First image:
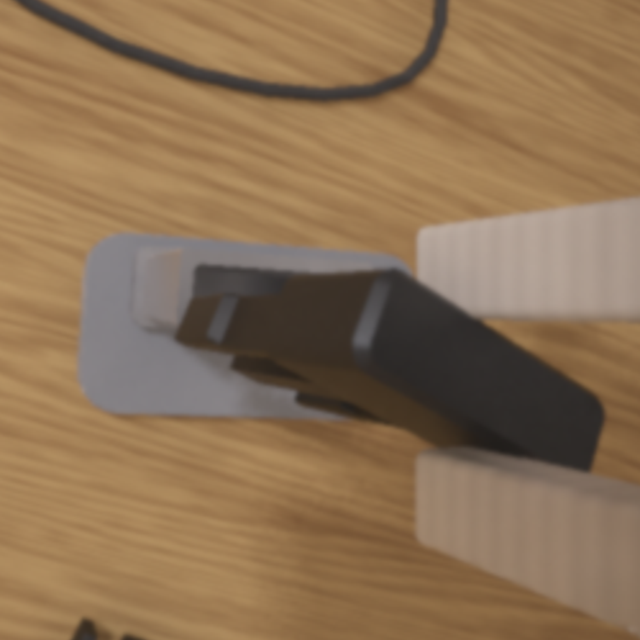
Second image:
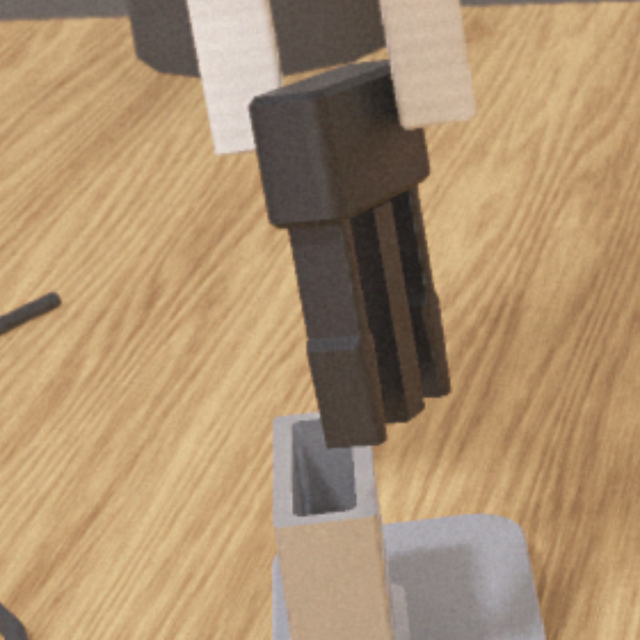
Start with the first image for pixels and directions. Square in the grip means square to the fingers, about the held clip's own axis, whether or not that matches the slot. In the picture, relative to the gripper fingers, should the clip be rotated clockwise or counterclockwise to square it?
It should be rotated counterclockwise.
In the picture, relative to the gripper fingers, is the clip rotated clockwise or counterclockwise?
It's rotated clockwise.
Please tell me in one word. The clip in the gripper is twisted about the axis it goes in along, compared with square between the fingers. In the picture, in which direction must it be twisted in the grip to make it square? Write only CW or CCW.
CCW
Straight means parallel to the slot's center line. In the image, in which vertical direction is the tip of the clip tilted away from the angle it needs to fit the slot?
Down
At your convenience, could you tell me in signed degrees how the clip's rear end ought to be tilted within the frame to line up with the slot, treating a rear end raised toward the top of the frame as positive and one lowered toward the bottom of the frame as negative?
-3.5°
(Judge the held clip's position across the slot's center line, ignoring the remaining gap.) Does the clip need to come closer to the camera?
No.
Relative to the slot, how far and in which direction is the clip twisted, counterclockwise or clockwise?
It's twisted 22.3° clockwise.
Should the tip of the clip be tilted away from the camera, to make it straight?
Yes
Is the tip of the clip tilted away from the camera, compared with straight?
No
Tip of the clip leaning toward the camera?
Yes
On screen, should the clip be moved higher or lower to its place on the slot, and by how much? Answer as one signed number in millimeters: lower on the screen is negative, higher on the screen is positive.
+10.8 mm
